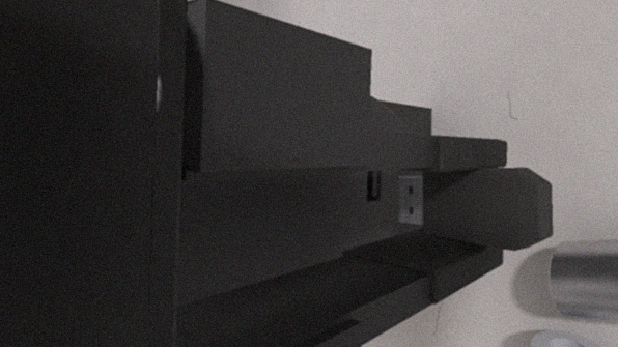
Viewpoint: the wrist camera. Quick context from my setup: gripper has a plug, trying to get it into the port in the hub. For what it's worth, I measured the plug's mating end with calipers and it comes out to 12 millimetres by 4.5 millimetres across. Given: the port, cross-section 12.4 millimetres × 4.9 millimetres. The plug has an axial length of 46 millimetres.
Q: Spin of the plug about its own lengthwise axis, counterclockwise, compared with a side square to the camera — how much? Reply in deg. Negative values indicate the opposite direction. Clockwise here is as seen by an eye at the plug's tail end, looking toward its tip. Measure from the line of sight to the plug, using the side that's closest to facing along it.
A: 8

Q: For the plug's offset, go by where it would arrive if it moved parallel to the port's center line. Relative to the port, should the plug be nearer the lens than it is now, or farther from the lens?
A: Farther

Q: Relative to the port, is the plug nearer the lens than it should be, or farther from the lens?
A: Nearer

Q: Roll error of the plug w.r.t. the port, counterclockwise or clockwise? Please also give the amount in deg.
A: Counterclockwise, 1°

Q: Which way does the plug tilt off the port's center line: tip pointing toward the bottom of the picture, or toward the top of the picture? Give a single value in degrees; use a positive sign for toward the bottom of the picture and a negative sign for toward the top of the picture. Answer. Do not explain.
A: 1

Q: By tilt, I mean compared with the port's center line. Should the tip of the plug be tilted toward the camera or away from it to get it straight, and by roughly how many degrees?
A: Toward the camera, 4°

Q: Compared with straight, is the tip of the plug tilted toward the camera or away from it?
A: The tip is tilted 4° away from the camera.
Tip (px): (405, 198)
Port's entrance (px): (374, 180)
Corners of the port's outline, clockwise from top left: (367, 159), (381, 159), (380, 200), (366, 201)
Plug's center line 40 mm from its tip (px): (521, 208)
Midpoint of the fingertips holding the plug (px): (463, 198)
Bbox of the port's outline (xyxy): [366, 159, 381, 201]
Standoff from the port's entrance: 16 mm
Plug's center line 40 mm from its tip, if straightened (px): (529, 210)
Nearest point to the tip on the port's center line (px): (409, 182)
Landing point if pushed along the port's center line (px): (370, 195)
